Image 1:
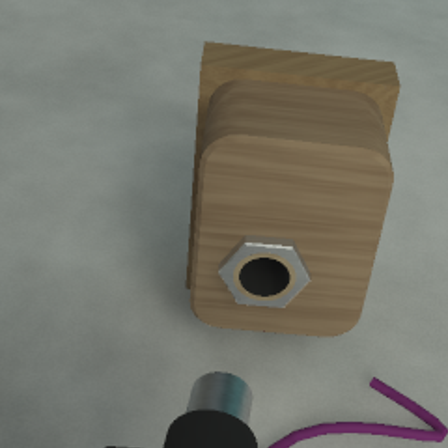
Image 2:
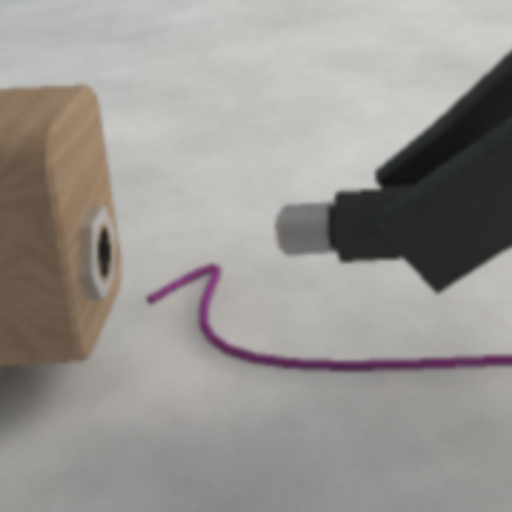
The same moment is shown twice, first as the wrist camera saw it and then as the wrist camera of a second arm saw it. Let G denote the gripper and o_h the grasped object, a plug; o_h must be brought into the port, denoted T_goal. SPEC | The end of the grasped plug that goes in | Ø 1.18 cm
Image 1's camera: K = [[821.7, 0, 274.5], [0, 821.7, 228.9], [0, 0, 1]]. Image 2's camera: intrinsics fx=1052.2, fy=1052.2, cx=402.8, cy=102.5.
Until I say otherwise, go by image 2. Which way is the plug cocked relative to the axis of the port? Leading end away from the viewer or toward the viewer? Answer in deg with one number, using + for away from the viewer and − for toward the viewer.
7
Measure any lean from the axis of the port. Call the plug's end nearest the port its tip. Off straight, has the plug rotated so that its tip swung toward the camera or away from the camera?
Away from the camera
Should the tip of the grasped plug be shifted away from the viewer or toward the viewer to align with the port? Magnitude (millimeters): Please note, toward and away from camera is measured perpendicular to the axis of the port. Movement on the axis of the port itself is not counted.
Away, 10.7 mm
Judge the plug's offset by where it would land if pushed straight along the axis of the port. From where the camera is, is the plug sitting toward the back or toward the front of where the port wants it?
front
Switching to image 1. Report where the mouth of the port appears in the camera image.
(264, 277)
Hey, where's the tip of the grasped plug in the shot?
(223, 388)
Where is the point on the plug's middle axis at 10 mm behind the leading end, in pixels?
(215, 426)
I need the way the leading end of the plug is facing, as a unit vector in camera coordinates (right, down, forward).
[0.10, -0.53, 0.84]
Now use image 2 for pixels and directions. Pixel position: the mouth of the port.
(104, 252)
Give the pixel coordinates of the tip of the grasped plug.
(279, 230)
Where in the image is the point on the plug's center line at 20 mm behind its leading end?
(365, 225)
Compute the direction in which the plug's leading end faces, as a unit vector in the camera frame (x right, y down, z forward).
[-0.99, 0.08, 0.10]
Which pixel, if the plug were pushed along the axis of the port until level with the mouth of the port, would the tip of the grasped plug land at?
(91, 239)
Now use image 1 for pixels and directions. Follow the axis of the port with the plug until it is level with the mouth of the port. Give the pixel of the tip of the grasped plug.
(233, 249)
